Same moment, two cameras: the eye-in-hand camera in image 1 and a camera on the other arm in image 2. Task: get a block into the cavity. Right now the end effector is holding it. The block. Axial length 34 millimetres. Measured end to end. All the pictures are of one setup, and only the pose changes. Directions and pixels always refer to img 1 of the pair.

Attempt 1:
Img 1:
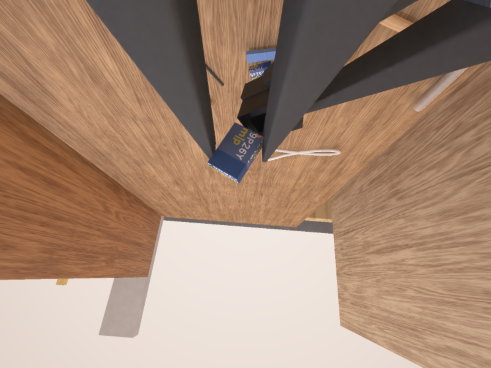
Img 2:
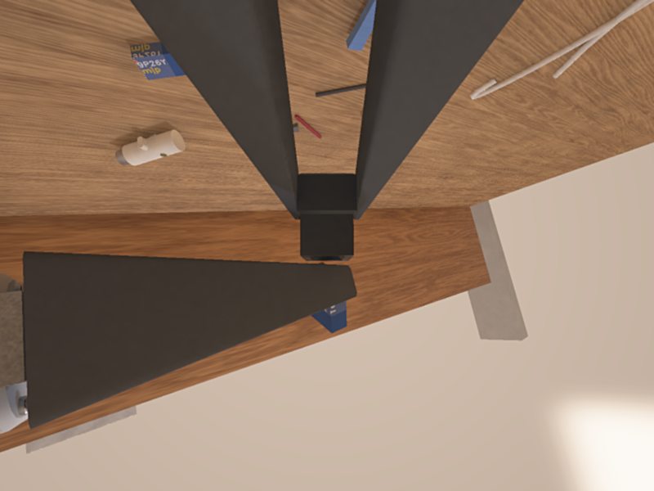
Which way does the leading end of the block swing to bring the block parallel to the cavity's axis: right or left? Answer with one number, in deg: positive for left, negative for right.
18
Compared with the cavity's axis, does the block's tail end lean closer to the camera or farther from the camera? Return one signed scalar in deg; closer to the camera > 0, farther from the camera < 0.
-20
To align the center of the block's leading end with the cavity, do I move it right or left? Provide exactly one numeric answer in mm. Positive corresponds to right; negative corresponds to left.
11.2
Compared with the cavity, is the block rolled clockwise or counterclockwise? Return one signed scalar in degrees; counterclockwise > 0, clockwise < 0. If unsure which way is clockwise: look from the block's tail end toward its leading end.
-34
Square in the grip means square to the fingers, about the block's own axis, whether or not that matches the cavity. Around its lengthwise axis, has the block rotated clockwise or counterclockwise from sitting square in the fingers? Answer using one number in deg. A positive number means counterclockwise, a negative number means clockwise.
9
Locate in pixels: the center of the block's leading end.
(249, 133)
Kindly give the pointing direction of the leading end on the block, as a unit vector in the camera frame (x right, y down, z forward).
[0.52, -0.83, 0.18]
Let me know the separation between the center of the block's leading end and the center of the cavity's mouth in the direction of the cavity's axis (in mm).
5.5

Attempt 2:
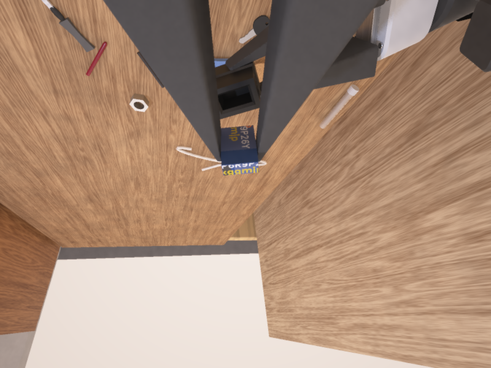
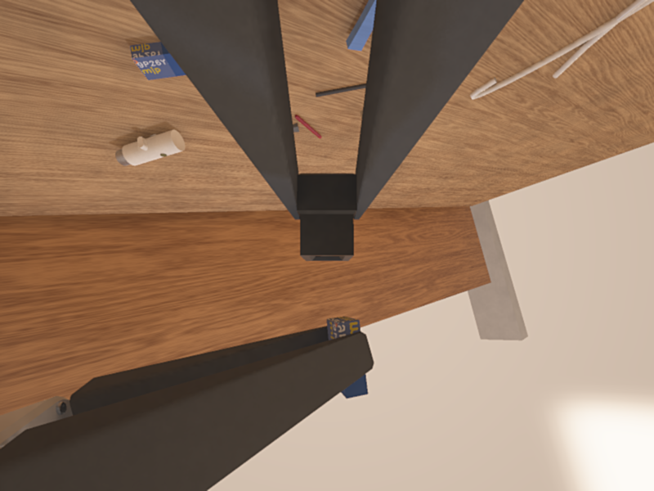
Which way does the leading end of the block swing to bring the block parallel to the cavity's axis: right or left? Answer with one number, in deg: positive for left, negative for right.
-3
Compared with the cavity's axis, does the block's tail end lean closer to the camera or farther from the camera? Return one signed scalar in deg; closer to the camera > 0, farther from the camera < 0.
-6
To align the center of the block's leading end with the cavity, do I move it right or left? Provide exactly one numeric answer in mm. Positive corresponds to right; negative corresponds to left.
-2.2
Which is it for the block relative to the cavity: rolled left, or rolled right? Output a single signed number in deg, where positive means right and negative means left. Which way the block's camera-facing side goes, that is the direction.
14
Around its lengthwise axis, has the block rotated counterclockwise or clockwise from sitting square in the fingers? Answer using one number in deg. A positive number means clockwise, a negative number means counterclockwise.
-5
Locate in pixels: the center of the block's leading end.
(237, 132)
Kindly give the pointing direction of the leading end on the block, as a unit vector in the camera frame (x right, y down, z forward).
[-0.07, -0.82, 0.56]
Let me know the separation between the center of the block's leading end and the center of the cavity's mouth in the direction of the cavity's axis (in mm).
30.8
